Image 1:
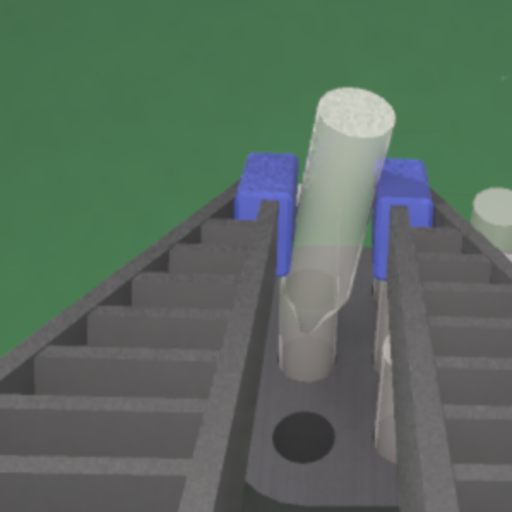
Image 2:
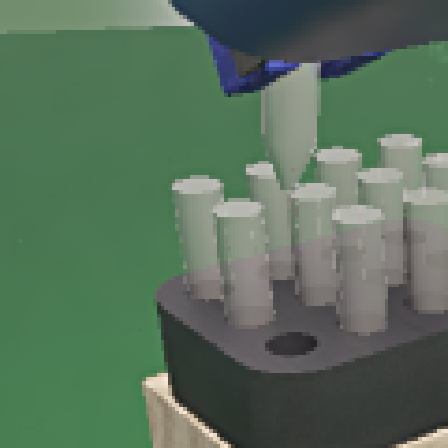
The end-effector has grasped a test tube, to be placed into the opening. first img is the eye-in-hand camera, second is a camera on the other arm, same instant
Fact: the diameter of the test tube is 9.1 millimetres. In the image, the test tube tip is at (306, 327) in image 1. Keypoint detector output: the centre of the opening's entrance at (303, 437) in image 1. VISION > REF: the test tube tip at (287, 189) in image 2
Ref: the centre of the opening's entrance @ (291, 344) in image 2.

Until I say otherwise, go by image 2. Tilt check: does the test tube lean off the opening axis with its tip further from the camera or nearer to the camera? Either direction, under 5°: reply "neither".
neither

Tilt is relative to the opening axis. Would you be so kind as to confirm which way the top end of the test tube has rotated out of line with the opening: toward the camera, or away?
Away

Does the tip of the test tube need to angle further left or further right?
Further right

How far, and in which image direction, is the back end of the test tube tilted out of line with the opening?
7° to the right

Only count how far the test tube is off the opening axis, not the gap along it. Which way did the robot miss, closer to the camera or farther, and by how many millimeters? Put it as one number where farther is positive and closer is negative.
-3.3 mm

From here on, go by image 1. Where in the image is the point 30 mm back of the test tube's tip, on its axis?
(344, 164)

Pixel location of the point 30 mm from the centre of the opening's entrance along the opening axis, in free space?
(307, 306)

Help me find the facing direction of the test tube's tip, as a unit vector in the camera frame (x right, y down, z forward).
[-0.24, 0.75, 0.62]

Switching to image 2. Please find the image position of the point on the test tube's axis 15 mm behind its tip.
(290, 96)

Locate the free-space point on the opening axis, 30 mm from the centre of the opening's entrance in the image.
(276, 182)

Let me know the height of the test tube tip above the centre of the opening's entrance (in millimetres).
29.8 mm

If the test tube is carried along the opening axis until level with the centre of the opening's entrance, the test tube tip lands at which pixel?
(302, 351)

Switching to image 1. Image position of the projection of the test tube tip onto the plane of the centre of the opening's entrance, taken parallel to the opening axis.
(302, 457)
